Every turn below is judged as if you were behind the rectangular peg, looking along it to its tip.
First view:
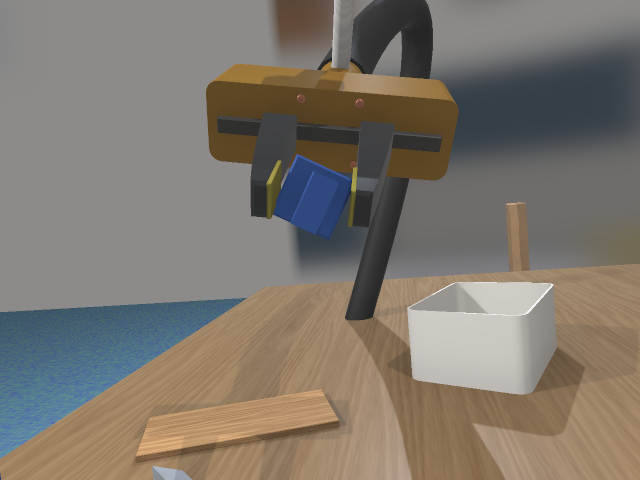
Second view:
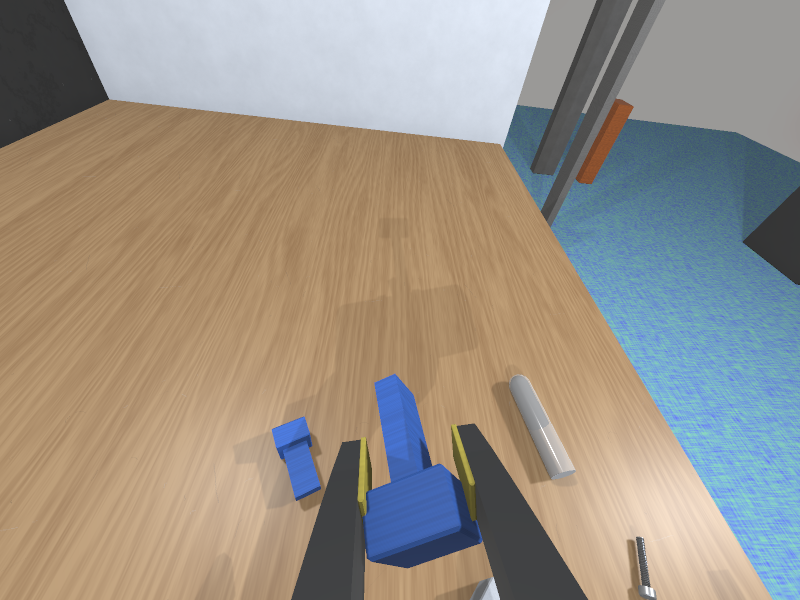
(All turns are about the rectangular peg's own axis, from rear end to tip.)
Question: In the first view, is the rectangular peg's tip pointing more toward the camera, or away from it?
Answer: toward

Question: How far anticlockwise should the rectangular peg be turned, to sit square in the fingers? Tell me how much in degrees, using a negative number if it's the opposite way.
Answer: -20

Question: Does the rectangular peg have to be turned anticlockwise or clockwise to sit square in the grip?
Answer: clockwise
